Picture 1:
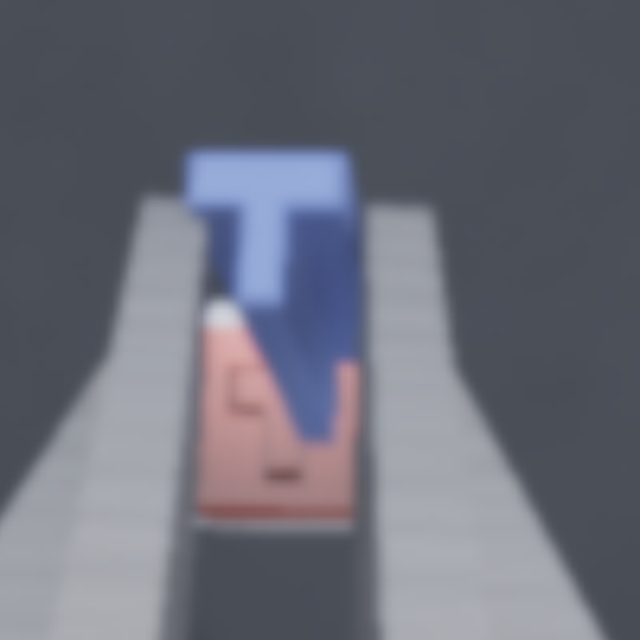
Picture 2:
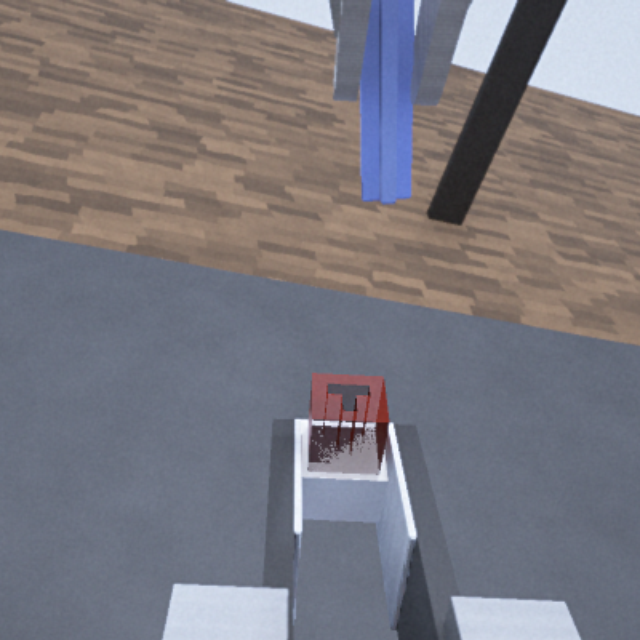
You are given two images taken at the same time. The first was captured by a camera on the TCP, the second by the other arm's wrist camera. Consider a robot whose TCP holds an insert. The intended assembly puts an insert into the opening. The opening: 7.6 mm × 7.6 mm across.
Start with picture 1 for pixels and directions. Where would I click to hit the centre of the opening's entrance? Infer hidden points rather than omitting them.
(283, 424)

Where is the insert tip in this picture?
(321, 382)

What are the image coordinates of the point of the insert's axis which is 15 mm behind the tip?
(292, 306)

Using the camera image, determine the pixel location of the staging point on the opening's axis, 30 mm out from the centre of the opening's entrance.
(283, 448)

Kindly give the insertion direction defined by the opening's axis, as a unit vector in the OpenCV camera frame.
[0.01, 0.05, 1.00]

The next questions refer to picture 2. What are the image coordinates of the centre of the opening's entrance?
(349, 396)

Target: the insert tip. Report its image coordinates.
(387, 201)

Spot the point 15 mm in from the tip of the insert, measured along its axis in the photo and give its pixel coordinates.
(387, 83)

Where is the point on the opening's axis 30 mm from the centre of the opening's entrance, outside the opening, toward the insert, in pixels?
(371, 233)

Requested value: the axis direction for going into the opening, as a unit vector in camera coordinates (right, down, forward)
[-0.03, 0.70, 0.71]

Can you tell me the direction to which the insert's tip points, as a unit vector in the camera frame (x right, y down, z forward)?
[0.07, 0.87, 0.48]

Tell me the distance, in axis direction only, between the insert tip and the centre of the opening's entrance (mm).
33.2

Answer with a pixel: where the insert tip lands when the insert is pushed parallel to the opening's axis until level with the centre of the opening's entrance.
(359, 384)

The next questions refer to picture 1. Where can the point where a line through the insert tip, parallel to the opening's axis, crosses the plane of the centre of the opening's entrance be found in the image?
(314, 368)

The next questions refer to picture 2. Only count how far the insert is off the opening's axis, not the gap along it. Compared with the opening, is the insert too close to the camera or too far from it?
Too far

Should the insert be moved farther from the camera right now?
No

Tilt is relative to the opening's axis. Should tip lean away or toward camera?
away

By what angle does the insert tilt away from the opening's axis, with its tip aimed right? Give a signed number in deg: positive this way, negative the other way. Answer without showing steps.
+9

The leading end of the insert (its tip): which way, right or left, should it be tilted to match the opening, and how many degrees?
Left, 9°

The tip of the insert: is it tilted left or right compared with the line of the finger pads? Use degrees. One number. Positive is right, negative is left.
+7

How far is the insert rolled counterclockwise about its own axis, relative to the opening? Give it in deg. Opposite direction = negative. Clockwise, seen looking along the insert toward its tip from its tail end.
-1

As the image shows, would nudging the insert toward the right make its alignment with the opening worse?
Yes

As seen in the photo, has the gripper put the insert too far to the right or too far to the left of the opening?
It has put it too far to the right.

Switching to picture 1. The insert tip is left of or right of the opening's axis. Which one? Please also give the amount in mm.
2.1 mm right

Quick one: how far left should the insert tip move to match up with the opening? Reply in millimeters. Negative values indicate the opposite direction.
+2.1

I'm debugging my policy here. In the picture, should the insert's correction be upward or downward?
Downward

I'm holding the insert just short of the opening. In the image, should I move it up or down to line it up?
down
